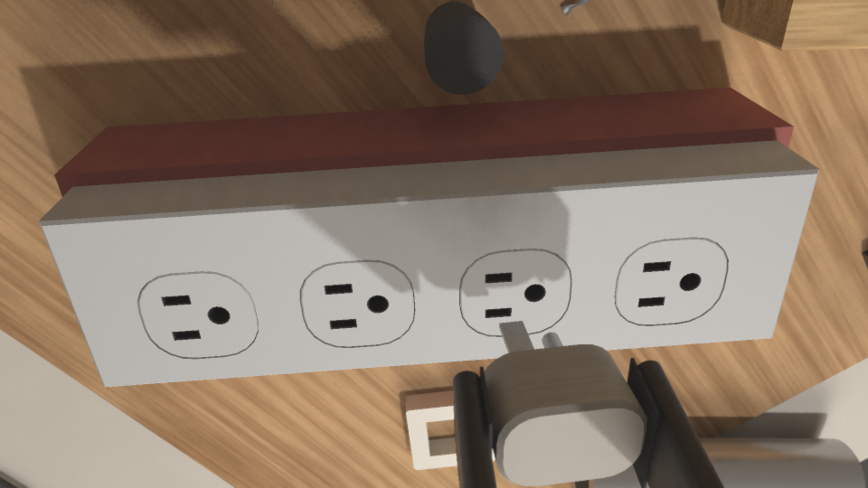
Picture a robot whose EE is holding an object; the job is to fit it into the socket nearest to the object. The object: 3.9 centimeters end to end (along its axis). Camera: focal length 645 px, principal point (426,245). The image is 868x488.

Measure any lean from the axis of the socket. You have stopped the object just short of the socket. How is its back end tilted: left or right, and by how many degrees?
Right, 3.6°

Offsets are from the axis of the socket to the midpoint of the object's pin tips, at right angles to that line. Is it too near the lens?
No

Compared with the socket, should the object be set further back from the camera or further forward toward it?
Further forward
